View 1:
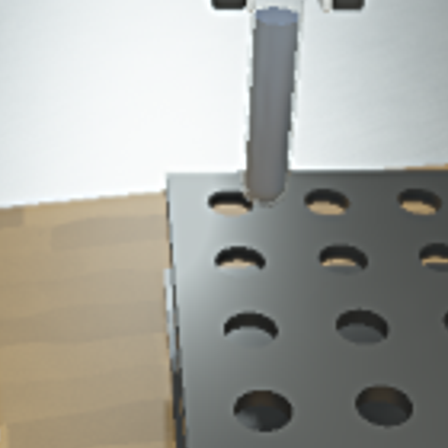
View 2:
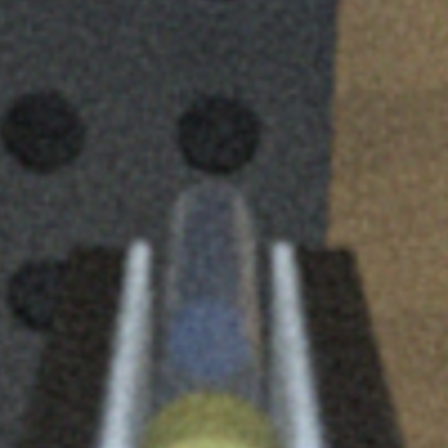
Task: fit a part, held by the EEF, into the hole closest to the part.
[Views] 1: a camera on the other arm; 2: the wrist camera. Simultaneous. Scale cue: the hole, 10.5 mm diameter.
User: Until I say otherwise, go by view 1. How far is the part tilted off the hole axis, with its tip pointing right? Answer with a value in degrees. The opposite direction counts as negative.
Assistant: 0

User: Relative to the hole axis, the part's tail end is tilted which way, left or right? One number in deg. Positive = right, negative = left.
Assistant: 0

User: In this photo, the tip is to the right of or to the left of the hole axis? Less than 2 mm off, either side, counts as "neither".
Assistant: neither

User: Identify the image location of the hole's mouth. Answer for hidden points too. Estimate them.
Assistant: x=250, y=329

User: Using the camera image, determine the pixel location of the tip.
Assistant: x=264, y=203

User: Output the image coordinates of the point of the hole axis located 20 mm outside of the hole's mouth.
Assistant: x=256, y=244

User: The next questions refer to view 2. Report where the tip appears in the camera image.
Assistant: x=210, y=210

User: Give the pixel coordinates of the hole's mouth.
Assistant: x=218, y=135

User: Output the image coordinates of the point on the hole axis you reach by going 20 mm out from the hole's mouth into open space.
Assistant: x=219, y=182

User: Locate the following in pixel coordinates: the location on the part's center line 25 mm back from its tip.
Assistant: x=210, y=294

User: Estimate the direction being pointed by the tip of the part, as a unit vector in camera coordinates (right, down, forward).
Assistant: [0.03, -0.36, 0.93]

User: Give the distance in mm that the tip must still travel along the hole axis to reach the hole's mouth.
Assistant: 28.5 mm

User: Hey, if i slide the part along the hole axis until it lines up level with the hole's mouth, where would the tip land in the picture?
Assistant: x=210, y=139

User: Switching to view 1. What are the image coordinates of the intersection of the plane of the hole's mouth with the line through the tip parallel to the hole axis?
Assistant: x=255, y=327
